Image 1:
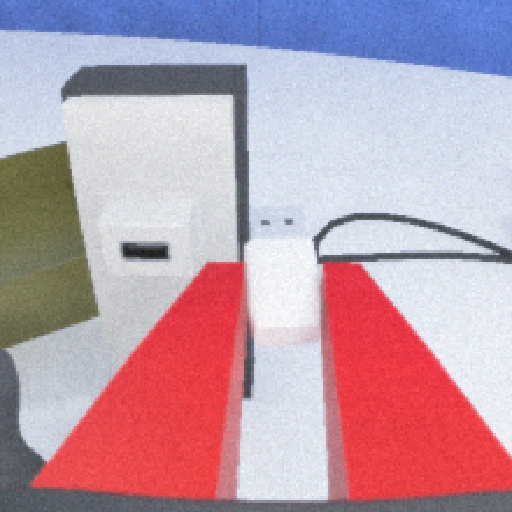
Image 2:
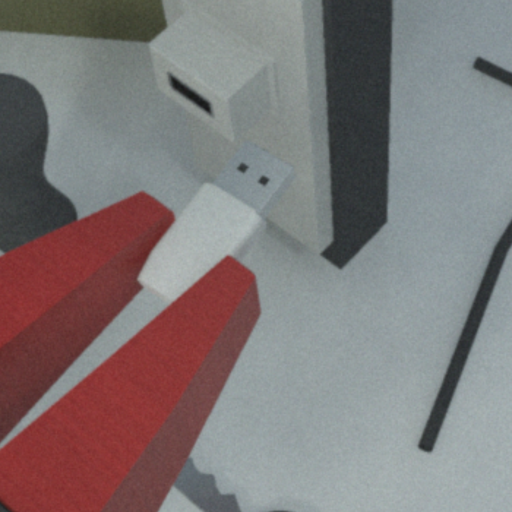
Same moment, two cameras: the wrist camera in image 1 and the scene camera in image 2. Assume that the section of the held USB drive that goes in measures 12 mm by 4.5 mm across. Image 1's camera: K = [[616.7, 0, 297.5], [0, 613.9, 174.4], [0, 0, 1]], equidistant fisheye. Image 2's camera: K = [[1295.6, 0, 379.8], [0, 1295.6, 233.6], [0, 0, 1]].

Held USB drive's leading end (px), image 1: [275, 212]
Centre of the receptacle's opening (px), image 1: [145, 251]
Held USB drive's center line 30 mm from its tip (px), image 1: [285, 313]
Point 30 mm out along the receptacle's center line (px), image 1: [120, 326]
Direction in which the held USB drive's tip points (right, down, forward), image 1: [-0.09, -0.61, 0.79]
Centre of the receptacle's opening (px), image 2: [190, 94]
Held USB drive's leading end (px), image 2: [272, 157]
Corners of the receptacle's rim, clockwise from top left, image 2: [169, 74], [209, 102], [212, 115], [172, 87]
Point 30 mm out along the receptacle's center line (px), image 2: [94, 180]
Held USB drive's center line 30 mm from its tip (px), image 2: [182, 274]
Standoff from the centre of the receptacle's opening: 9.3 mm
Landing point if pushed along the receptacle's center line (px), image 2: [302, 128]
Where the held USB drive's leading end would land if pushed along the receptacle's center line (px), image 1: [275, 192]
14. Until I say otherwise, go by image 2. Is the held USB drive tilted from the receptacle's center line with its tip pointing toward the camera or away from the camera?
Toward
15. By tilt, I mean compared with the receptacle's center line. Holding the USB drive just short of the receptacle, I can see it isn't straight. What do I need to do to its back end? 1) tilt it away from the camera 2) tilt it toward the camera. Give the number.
2
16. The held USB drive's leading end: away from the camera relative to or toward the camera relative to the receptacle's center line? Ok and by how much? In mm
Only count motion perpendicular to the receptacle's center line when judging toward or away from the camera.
Toward, 32.7 mm
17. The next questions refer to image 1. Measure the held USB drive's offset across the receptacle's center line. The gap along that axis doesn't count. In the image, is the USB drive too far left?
No
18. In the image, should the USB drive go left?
Yes
